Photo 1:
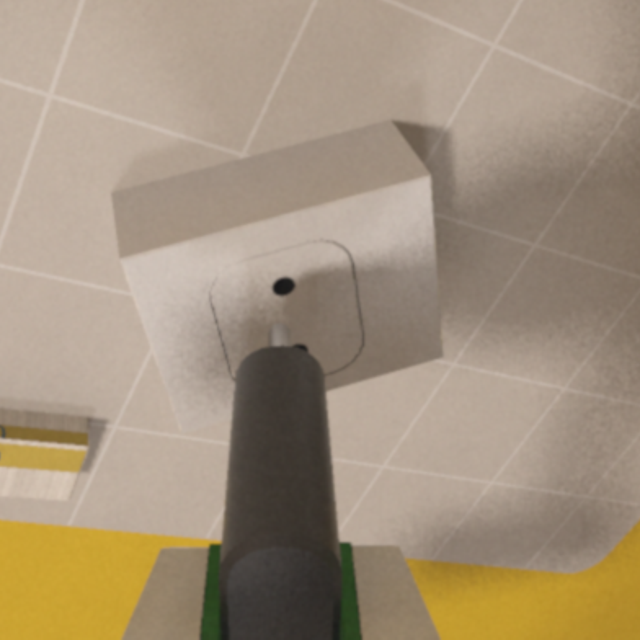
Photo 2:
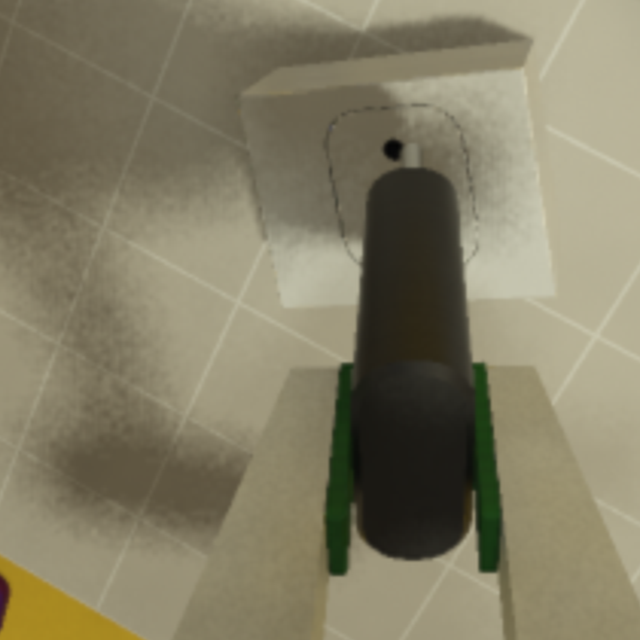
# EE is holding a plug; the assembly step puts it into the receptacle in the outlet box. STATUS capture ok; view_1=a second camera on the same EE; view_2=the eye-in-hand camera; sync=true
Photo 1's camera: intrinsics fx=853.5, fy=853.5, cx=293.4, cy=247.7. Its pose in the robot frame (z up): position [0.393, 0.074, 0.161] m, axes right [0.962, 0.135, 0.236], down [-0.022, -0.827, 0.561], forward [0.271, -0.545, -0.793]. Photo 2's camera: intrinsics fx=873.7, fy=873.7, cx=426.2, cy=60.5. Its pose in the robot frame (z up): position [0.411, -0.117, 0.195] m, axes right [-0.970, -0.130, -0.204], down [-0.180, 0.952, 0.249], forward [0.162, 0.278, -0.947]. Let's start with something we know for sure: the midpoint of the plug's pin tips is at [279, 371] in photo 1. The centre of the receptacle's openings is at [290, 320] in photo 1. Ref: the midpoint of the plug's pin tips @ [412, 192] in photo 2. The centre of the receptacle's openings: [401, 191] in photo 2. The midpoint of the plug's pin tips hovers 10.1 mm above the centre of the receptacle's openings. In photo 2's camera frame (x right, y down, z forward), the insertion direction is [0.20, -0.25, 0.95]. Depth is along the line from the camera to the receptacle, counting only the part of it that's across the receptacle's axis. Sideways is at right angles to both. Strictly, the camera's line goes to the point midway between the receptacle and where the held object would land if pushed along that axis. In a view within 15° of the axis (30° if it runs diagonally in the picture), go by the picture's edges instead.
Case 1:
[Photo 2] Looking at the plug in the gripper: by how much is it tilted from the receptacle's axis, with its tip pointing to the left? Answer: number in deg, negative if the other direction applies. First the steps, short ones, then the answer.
Tip at [412, 192]
50 mm back along its center line: [413, 379]
If it were straight, that would be at [337, 325]
The difference has a component of 93.3 px to the right
At about 6.78 px/mm, that's 93.3 / 6.78 = 13.8 mm
Its rear end leans asin(13.8 / 50) = 16° that way, so its tip points to the left
Answer: 16
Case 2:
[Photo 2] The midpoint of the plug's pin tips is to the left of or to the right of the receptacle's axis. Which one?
Right
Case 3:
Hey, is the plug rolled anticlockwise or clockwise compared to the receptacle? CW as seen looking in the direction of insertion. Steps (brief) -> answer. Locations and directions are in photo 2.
Across its tip, its midline runs from [402, 192] to [422, 192]
Matched to the receptacle, that would run from [402, 194] to [422, 190]
So it's rolled about 11° clockwise
Answer: Clockwise
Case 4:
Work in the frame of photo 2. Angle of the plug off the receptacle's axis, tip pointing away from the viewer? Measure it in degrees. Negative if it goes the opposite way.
-3
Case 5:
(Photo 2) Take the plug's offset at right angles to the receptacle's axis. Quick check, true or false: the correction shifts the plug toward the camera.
False
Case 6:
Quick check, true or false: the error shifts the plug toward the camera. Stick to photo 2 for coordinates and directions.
True
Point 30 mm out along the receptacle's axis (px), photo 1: [328, 422]
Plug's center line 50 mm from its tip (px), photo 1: [280, 552]
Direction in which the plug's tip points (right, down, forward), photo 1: [-0.02, -0.42, 0.91]
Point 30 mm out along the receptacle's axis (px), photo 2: [363, 255]
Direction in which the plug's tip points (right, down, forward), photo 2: [-0.02, -0.42, 0.91]
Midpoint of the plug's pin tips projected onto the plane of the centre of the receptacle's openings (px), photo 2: [422, 173]
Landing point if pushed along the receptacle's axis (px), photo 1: [269, 339]
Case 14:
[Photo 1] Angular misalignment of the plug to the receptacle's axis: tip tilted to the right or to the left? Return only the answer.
Right
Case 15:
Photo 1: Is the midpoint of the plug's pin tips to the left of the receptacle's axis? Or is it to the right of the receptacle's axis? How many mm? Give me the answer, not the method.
Left, 5.6 mm
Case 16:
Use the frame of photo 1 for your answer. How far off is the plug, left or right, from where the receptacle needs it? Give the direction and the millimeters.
5.6 mm left
